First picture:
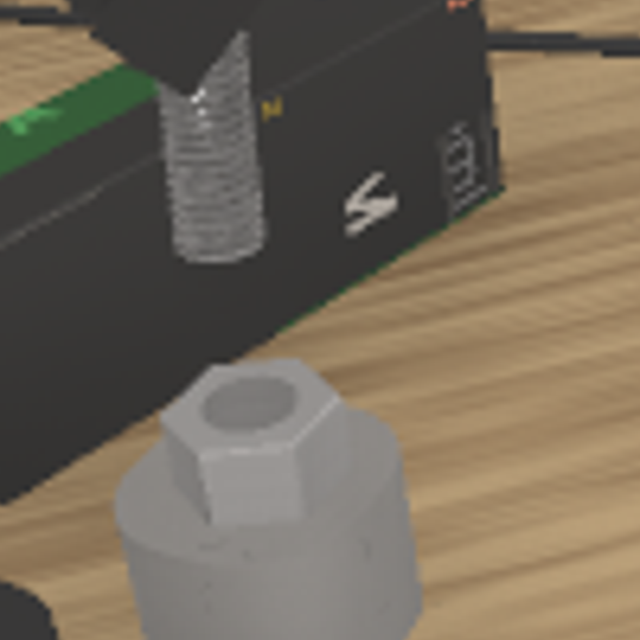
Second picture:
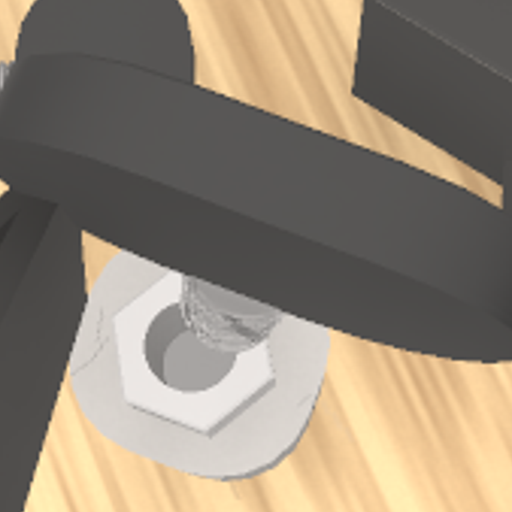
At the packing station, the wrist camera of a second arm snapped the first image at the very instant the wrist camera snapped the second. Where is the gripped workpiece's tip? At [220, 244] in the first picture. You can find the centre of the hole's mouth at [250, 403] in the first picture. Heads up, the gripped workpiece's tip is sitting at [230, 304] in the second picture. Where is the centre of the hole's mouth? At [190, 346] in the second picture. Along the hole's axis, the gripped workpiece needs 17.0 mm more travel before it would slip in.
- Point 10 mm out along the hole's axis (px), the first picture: [235, 326]
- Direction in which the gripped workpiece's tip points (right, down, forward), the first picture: [0.06, 0.91, 0.42]
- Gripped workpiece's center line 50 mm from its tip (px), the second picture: [276, 184]
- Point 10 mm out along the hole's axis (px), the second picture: [182, 332]
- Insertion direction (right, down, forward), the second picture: [0.02, 0.44, 0.90]
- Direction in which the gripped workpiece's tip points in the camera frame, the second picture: [-0.09, 0.40, 0.91]
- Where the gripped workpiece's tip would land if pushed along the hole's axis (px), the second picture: [238, 330]
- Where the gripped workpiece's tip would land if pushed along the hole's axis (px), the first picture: [245, 375]
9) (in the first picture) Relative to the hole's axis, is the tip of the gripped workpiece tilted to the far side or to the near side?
Near side
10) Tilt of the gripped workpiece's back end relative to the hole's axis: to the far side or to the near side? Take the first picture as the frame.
Far side
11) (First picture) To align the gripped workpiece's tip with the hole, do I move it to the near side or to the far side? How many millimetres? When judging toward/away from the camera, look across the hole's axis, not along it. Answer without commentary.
Near side, 5.8 mm
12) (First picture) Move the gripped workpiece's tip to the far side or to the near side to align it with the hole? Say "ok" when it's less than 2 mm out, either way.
Near side
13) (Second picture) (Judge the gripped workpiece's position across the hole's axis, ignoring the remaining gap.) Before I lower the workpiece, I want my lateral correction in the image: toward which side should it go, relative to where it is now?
The left.
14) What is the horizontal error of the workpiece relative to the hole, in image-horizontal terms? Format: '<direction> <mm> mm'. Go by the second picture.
right 5.5 mm
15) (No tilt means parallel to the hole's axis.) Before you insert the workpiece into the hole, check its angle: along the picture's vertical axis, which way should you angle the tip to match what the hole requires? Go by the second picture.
Down
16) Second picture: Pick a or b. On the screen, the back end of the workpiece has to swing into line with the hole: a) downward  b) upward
b
